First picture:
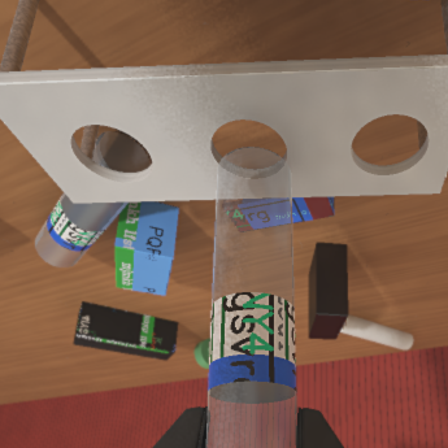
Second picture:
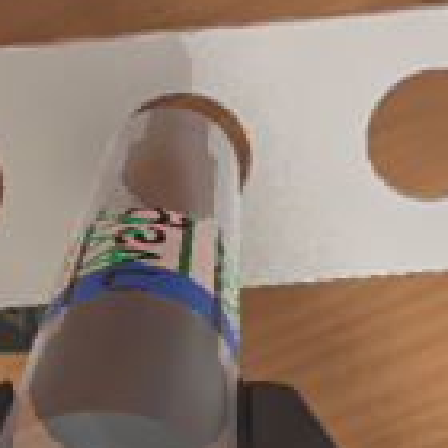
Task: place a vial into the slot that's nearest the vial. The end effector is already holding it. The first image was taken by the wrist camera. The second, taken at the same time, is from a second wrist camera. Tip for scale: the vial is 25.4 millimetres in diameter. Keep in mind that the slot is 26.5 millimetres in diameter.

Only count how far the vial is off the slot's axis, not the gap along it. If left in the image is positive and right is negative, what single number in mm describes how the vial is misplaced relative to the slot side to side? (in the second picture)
+2 mm

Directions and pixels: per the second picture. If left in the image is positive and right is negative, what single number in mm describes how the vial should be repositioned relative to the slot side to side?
-2 mm

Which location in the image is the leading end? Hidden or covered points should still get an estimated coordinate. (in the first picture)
(254, 173)

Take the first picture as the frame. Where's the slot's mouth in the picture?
(249, 151)

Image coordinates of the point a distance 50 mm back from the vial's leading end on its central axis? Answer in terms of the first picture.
(253, 305)

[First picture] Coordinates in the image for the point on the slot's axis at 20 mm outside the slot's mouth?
(246, 199)

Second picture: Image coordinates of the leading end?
(170, 171)

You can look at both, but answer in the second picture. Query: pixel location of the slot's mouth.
(183, 159)

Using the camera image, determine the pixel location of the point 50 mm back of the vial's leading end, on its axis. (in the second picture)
(149, 285)

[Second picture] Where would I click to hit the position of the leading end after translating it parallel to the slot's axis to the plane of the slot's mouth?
(171, 157)

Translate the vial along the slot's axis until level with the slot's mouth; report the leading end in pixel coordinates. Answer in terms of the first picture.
(255, 153)

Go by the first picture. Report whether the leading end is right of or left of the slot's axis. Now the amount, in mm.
right, 2 mm

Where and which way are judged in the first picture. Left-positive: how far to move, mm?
2 mm
